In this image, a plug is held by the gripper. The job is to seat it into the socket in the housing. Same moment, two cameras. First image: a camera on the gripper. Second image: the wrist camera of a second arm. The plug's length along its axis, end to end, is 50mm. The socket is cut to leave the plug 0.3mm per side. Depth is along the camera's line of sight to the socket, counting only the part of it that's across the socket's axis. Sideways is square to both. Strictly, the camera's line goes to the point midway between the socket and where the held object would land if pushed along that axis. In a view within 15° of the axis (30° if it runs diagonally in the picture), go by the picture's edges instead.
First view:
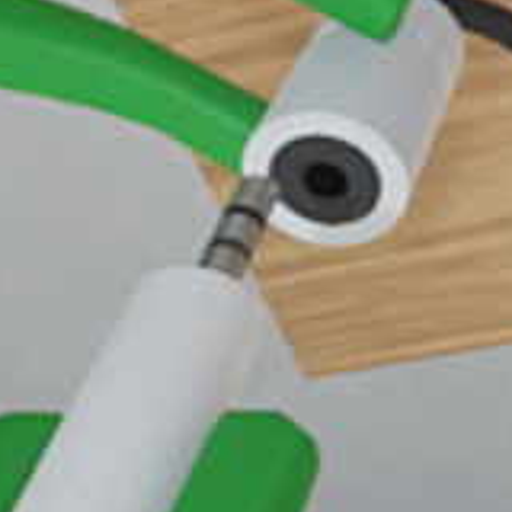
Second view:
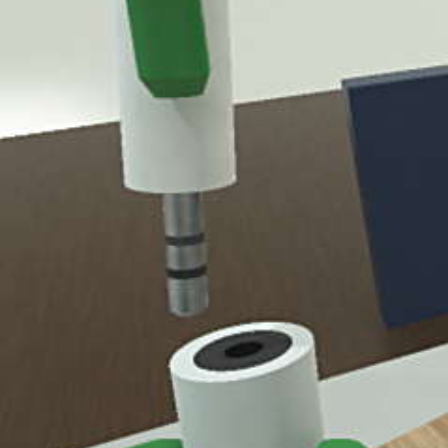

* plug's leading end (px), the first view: [260, 185]
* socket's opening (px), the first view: [325, 180]
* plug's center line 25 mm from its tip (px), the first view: [139, 438]
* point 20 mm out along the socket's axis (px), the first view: [244, 343]
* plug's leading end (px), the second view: [189, 311]
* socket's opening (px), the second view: [244, 349]
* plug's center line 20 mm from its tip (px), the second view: [178, 122]
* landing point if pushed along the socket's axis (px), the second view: [198, 368]
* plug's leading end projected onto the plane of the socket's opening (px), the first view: [287, 139]
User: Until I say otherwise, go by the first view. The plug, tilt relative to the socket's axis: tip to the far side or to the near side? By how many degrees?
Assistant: near side, 4°
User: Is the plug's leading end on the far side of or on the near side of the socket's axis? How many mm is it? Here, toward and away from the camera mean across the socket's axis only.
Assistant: near side, 2.4 mm
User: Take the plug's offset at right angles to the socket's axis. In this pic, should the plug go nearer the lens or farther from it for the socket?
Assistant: Farther
